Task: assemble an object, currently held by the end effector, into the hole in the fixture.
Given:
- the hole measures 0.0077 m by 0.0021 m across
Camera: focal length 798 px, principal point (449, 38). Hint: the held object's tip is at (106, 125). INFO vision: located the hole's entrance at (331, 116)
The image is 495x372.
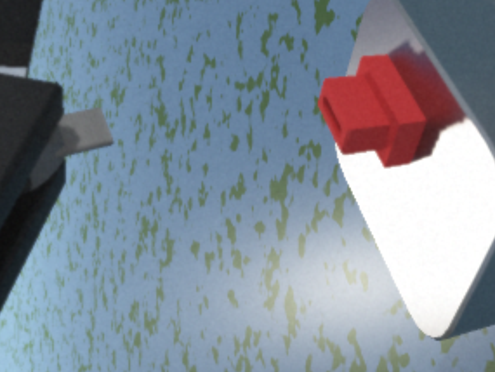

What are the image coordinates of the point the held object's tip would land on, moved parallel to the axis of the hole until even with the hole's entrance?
(323, 101)
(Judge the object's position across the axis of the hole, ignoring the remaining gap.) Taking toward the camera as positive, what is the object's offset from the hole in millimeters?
-2.5 mm
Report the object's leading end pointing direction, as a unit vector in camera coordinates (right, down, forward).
[0.82, -0.18, 0.54]
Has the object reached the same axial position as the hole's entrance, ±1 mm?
No
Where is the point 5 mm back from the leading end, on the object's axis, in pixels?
(65, 134)
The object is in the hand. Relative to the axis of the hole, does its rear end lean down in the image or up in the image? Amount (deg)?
Down, 7°
